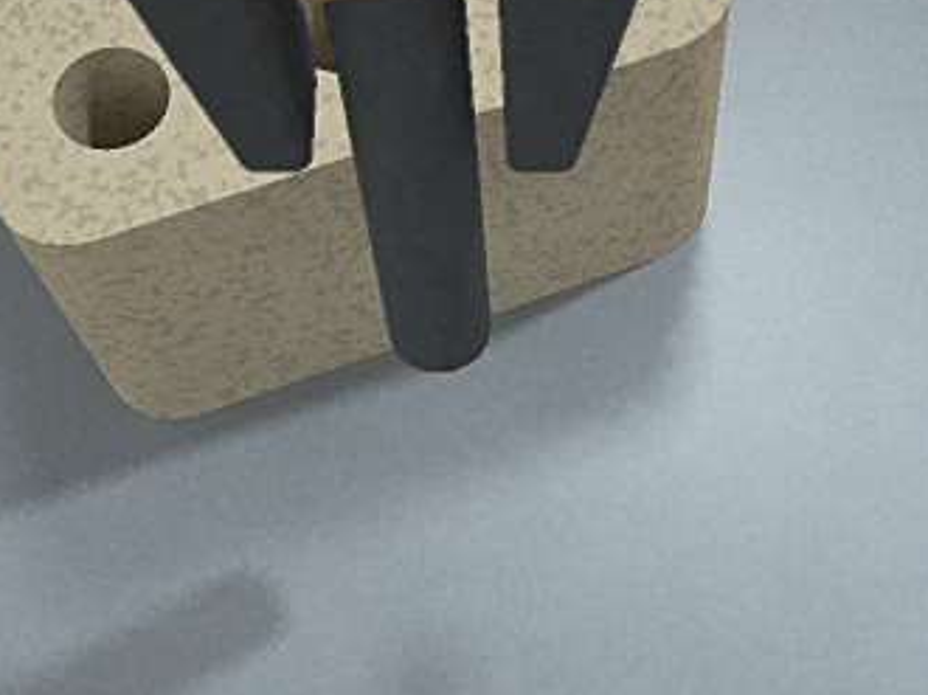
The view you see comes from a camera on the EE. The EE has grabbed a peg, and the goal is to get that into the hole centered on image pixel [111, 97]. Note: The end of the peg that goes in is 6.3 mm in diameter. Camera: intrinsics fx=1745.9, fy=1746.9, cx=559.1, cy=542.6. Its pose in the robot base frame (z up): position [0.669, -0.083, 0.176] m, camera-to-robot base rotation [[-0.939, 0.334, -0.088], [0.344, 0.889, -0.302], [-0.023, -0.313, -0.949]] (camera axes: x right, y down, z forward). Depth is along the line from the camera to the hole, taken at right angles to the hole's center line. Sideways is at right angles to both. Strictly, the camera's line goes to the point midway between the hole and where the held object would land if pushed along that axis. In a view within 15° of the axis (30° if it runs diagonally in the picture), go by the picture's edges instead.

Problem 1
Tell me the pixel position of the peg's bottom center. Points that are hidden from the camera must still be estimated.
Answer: (439, 326)
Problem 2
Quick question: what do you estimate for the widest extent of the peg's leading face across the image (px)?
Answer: 103
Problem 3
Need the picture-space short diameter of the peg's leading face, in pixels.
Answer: 92
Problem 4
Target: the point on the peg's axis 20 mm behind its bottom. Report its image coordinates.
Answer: (414, 142)
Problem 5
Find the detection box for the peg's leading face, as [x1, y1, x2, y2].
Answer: [388, 281, 491, 373]
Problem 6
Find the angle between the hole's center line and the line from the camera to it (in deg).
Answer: 36
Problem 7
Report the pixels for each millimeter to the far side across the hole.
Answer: 13.2
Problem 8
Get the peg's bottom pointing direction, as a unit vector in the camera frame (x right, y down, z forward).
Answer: [0.00, 0.35, 0.94]
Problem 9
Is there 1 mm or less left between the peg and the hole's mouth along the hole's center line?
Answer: yes
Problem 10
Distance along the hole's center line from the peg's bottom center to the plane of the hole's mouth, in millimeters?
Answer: 0.3 mm
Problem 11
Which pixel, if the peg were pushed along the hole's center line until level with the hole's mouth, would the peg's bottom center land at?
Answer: (440, 328)
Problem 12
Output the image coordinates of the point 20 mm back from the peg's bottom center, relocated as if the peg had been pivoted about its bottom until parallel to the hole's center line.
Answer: (404, 155)
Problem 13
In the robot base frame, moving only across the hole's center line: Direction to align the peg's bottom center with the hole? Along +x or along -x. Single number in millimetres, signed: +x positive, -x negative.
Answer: 14.6
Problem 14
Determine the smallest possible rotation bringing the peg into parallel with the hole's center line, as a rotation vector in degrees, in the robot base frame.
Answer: [-2, 2, 0]
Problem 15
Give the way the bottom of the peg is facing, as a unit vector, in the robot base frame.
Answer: [0.03, 0.03, -1.00]
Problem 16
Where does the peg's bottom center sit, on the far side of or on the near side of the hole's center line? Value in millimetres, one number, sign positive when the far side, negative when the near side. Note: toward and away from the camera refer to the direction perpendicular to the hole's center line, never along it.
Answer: -23.2
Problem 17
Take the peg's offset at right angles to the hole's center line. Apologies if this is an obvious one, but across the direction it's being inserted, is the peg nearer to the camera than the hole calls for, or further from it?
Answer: nearer
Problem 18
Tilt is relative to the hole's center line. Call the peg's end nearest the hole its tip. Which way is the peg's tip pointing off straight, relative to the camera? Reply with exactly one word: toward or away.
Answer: toward
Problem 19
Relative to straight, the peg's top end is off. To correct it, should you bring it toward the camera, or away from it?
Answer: toward
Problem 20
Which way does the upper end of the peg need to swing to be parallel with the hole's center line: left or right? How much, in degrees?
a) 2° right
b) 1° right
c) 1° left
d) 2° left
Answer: d
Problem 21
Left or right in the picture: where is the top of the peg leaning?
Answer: Right
